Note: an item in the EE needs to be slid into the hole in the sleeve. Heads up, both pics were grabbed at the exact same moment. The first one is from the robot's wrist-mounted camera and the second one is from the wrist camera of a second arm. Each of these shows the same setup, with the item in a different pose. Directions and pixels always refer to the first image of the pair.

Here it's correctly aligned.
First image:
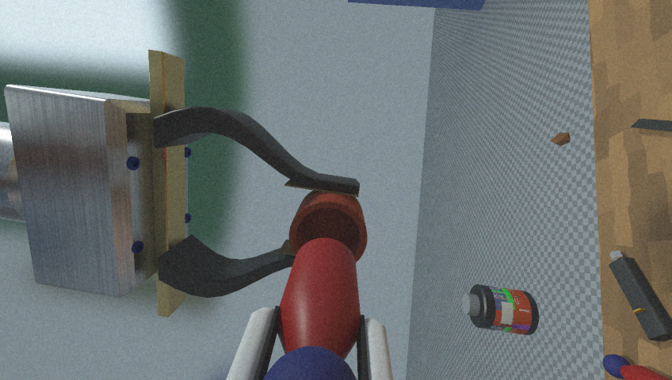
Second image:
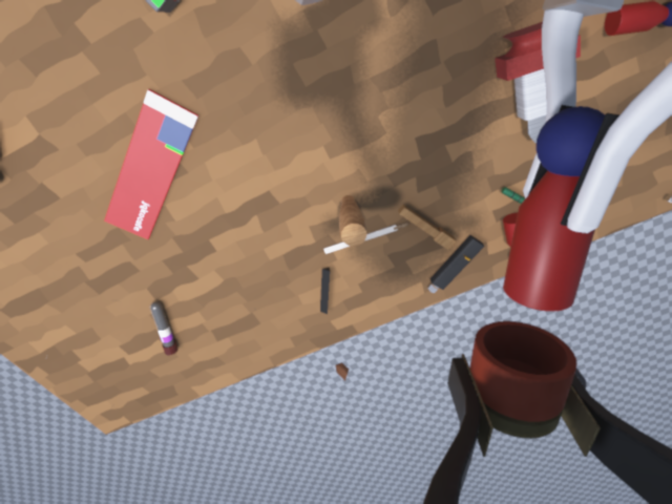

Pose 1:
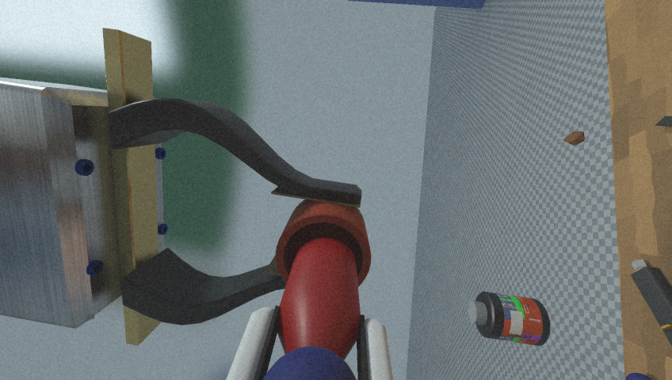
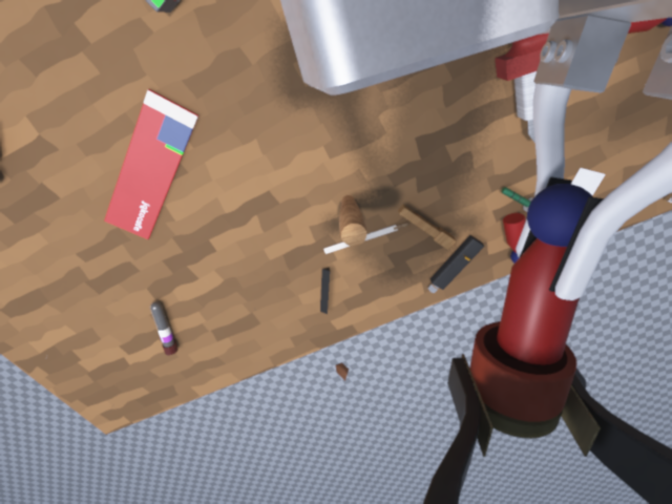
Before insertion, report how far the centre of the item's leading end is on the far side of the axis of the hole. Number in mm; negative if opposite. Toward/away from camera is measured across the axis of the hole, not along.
1.8

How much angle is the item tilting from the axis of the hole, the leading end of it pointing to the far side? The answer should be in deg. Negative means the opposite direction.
0

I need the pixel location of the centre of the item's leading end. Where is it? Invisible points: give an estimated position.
[325, 265]

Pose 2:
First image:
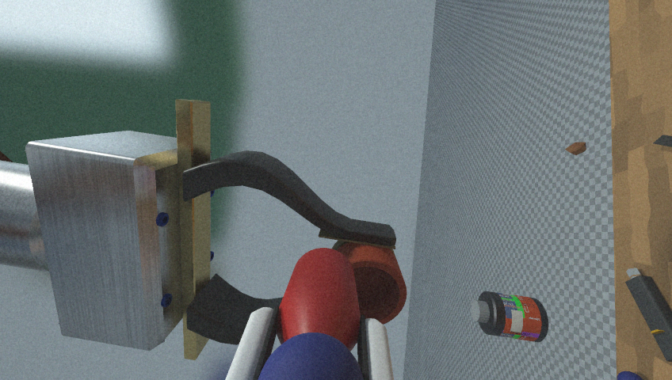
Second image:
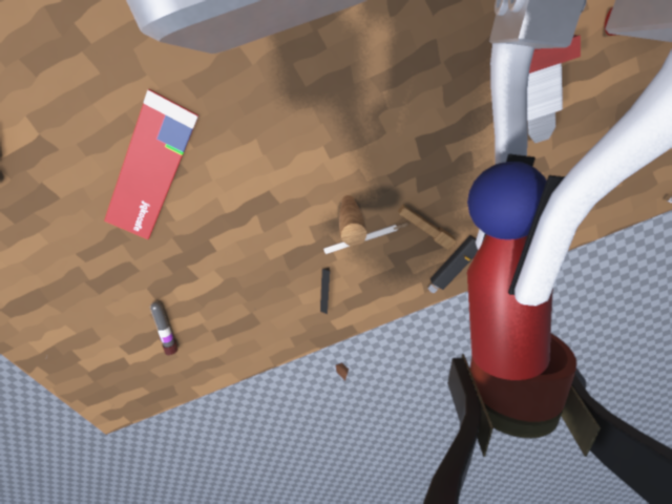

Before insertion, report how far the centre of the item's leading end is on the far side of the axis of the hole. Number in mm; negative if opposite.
-15.5

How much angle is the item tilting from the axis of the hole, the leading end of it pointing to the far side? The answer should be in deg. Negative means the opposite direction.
11

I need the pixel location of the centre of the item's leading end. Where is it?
[323, 276]
